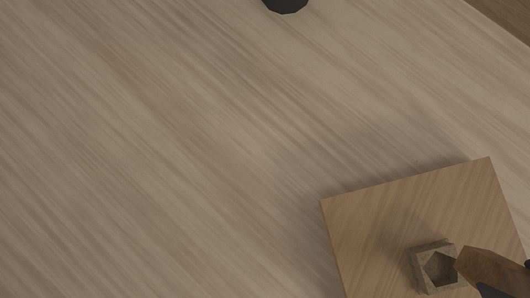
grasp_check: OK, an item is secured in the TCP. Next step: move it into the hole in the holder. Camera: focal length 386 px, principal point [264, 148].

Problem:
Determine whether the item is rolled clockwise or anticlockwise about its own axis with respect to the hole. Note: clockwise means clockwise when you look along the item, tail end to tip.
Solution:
anticlockwise
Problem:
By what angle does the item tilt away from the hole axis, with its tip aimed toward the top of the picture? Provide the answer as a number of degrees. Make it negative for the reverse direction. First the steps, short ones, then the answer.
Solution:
Tip at [473, 263]
50 mm back along its center line: [520, 292]
If it were straight, that would be at [524, 277]
The difference has a component of 15.8 px toward the bottom of the picture
At about 2.33 px/mm, that's 15.8 / 2.33 = 6.8 mm
Its tail end leans asin(6.8 / 50) = 8° that way, so its tip points toward the top of the picture
Answer: 8
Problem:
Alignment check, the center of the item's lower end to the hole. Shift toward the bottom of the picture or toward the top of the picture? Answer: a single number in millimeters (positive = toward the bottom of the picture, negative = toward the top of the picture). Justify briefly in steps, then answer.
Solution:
Tip at [473, 263], hole at [441, 269]
Gap along the axis ≈ 38.3 mm
Pushed straight in, it lands at [447, 256]
Its miss has a component of 14.0 px toward the top of the picture
Scale that way ≈ 1.53 px/mm
Offset = 14.0 / 1.53 = 9.2 mm
Answer: 9.2
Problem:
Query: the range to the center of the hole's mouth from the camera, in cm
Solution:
29.0 cm
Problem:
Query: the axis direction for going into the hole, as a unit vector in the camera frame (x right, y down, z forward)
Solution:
[0.08, 0.17, 0.98]
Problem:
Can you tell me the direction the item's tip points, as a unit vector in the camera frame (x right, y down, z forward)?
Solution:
[0.12, 0.04, 0.99]
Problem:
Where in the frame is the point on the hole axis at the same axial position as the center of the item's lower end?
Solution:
[467, 278]
